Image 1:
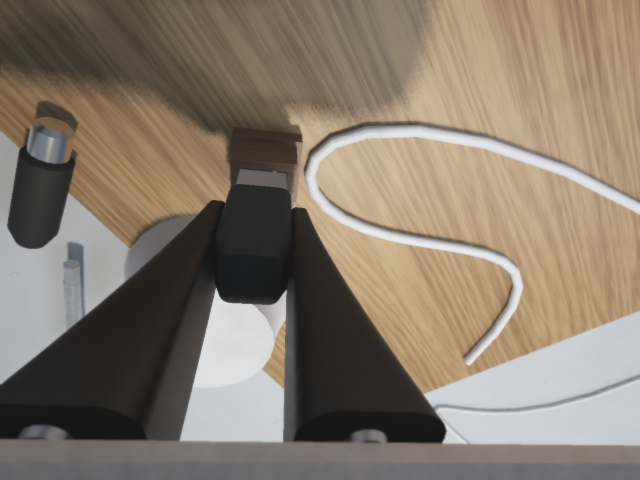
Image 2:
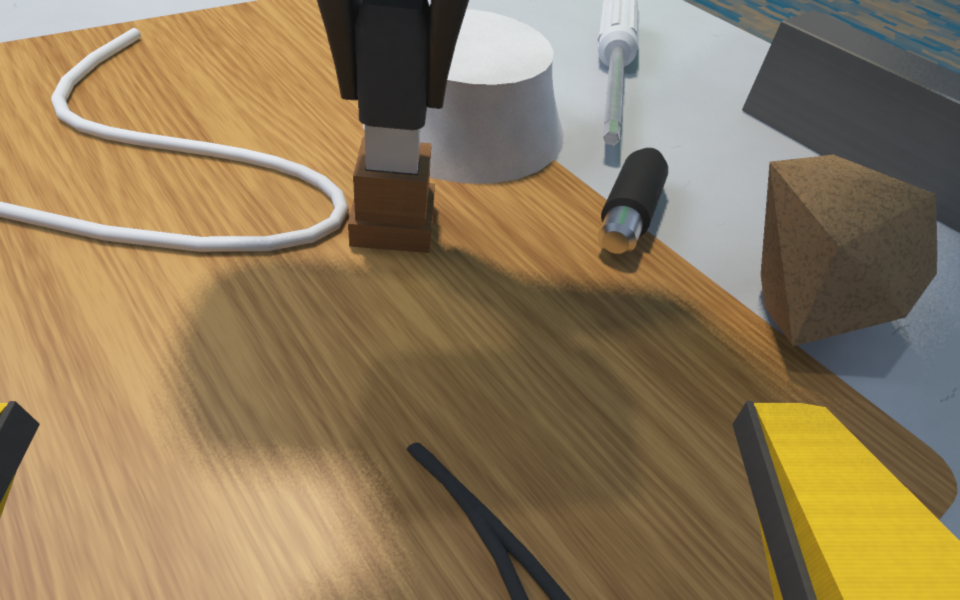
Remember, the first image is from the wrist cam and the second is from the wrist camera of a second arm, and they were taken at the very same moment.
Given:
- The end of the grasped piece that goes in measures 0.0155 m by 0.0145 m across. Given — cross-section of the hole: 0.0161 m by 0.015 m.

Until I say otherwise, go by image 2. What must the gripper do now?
It's lined up and straight, so guide it straight in.

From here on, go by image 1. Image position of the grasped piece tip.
[262, 190]

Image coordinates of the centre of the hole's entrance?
[262, 190]

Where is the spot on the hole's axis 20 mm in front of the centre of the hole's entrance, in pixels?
[258, 219]

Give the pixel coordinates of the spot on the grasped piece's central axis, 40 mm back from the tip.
[253, 257]

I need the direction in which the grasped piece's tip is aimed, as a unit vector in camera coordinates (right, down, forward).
[-0.07, -0.55, 0.83]

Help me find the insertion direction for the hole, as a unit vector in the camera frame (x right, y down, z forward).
[-0.06, -0.55, 0.83]

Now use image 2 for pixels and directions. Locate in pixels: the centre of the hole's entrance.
[393, 158]

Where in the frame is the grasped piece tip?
[394, 158]

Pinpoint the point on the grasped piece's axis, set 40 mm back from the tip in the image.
[394, 31]

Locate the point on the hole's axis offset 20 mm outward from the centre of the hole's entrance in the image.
[394, 100]

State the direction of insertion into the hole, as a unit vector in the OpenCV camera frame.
[-0.10, 0.68, 0.72]

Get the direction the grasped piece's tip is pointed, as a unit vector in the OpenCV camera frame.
[-0.10, 0.68, 0.72]

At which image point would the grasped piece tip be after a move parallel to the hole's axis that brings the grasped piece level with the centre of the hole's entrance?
[394, 159]

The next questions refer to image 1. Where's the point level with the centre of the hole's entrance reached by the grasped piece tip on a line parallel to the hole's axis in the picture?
[262, 190]
